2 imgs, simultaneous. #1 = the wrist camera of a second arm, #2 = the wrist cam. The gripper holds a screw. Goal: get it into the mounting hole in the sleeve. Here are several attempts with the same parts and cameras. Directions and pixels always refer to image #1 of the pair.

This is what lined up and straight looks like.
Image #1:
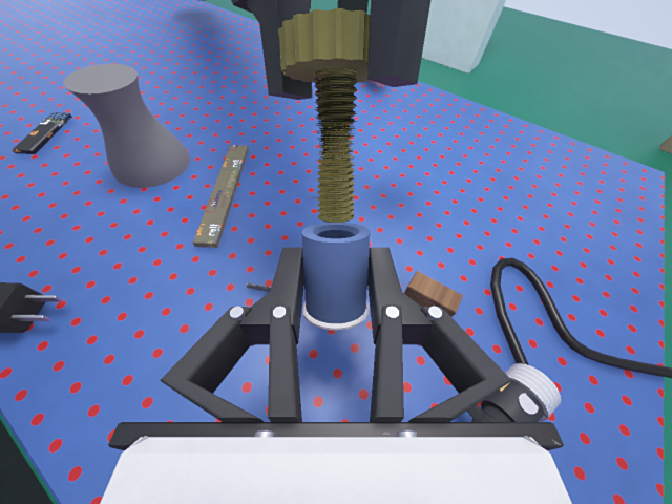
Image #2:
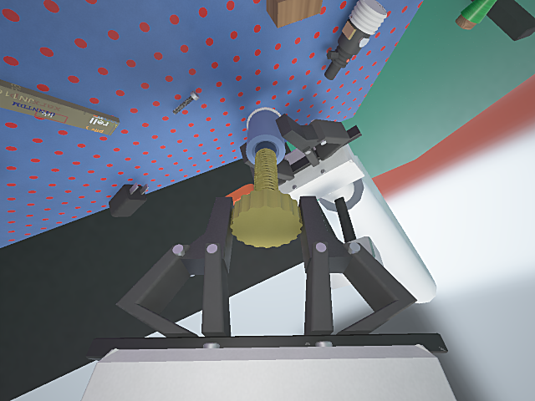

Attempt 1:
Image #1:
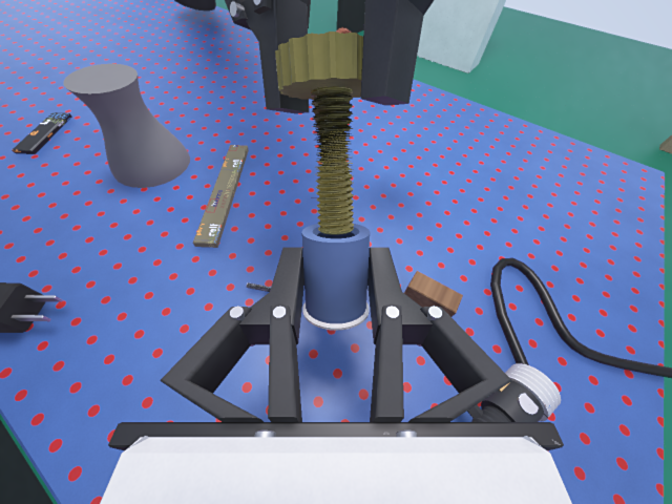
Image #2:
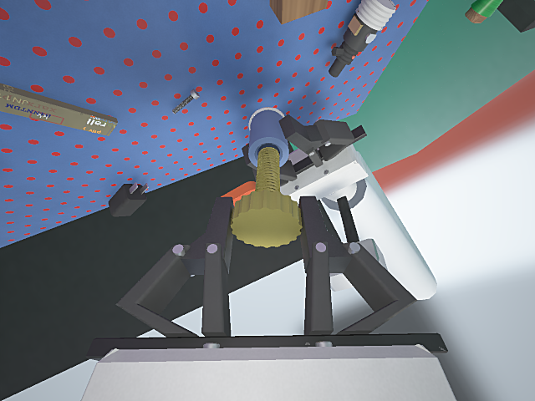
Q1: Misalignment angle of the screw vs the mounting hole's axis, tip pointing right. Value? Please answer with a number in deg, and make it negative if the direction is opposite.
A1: 2

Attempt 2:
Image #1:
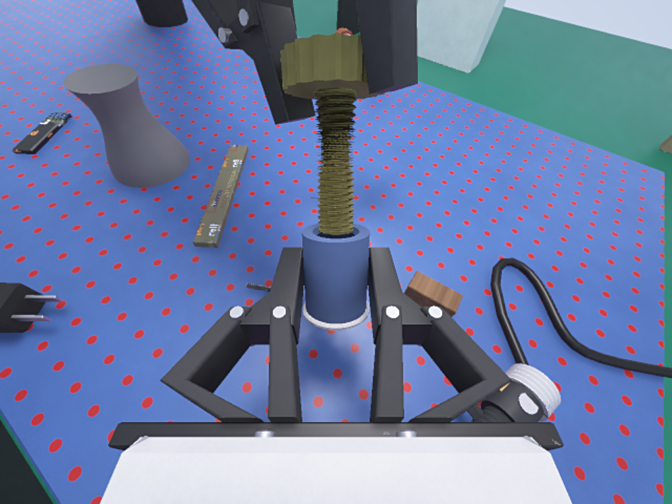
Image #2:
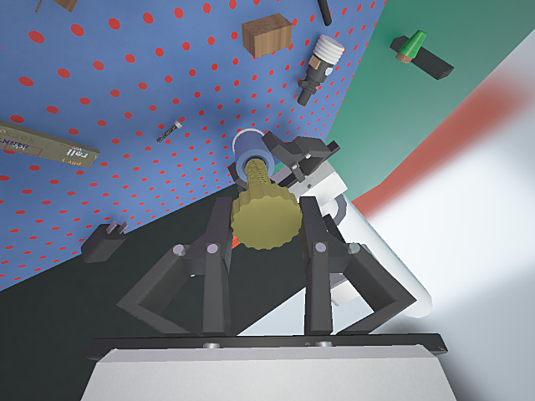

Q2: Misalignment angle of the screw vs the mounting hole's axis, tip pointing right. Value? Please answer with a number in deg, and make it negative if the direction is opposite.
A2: 0

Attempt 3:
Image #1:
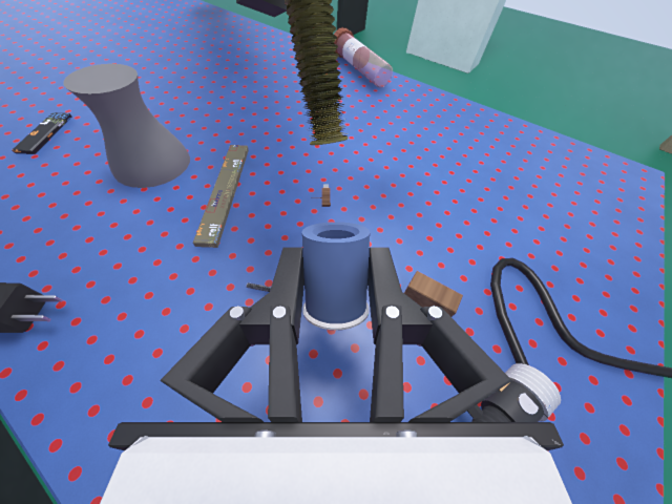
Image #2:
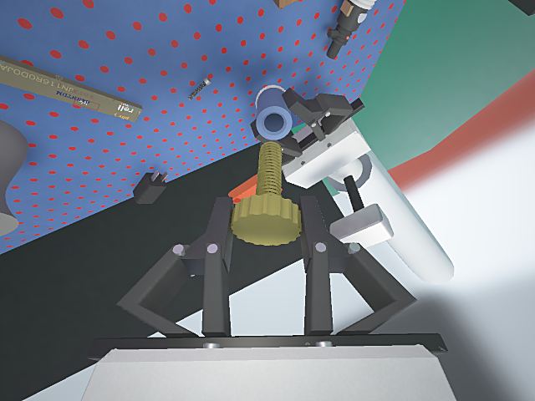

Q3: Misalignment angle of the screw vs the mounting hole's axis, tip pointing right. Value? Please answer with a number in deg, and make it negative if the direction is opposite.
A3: 8

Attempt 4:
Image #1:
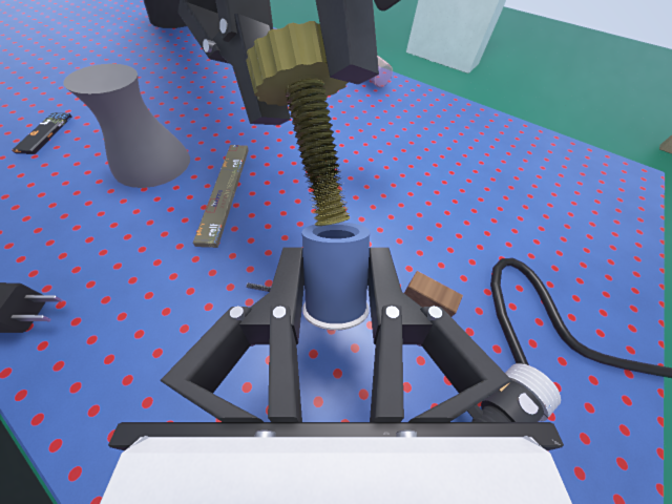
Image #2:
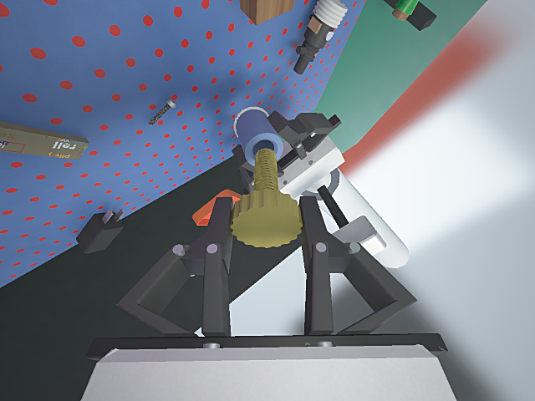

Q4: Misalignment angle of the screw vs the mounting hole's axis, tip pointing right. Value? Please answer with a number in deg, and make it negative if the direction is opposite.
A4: 12
